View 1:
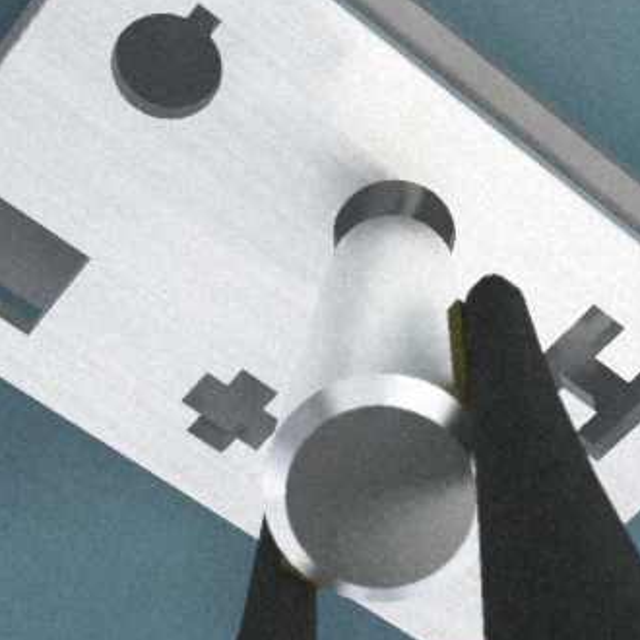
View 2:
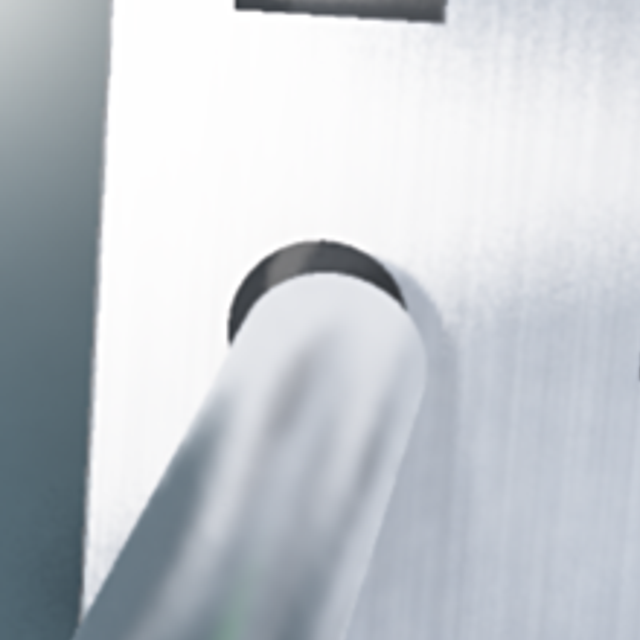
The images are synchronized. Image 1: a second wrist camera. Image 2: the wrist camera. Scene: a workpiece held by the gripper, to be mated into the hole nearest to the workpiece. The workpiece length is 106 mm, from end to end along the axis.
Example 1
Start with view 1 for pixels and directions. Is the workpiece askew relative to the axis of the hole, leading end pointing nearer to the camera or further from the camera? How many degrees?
further, 18°
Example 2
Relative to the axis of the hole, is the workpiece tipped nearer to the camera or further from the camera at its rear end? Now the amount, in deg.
nearer, 18°
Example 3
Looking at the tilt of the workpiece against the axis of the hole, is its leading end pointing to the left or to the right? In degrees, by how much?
right, 1°
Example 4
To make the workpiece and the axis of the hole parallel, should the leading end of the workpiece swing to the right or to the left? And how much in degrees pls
left, 1°
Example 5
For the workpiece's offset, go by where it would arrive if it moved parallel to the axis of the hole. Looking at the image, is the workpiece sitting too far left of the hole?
Yes
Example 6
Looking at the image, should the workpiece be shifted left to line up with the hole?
No
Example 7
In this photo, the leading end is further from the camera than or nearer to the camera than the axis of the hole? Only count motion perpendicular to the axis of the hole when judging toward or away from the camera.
further
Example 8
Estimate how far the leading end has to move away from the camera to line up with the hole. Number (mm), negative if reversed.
-1
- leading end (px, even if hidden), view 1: [391, 276]
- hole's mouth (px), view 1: [394, 236]
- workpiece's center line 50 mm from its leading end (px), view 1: [388, 346]
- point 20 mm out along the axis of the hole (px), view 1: [396, 295]
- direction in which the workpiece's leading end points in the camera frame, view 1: [0.02, -0.19, 0.98]
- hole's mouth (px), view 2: [318, 329]
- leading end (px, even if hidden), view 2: [334, 354]
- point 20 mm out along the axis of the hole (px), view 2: [330, 371]
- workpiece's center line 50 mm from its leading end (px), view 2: [226, 609]
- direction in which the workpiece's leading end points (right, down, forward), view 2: [0.21, -0.37, 0.91]
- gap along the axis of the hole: 12 mm
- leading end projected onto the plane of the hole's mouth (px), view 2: [326, 329]
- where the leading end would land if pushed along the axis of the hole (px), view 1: [390, 240]
